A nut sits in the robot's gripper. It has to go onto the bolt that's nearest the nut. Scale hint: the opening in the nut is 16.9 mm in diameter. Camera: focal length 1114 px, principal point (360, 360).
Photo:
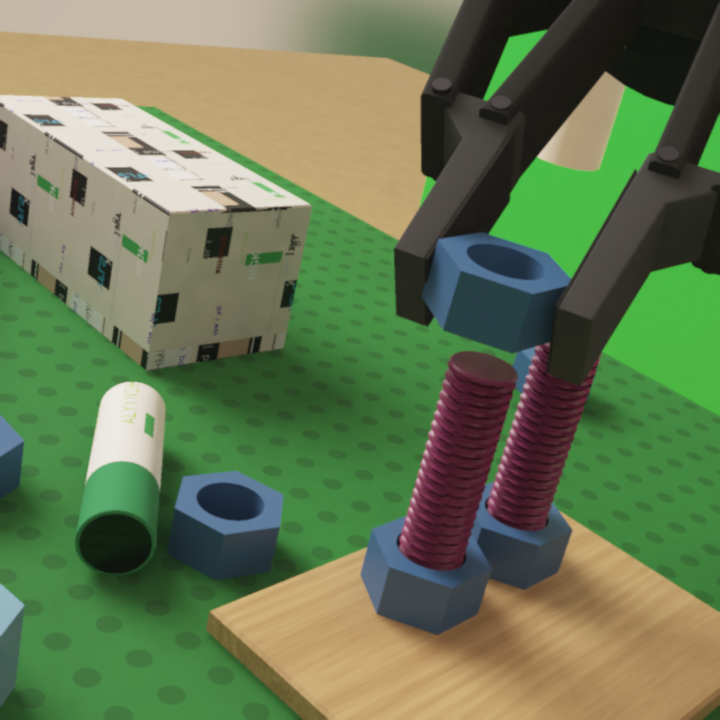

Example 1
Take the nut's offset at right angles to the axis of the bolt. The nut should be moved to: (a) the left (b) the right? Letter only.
b

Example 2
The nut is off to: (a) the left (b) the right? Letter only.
a

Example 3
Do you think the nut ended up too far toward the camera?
Yes

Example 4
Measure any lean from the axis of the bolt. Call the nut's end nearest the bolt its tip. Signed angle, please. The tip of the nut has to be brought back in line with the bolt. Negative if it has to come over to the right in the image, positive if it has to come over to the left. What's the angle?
-2°

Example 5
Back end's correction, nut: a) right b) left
b

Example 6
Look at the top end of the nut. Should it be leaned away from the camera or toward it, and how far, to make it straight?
Away from the camera, 3 degrees

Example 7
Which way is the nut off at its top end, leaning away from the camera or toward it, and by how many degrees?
Toward the camera, 3°
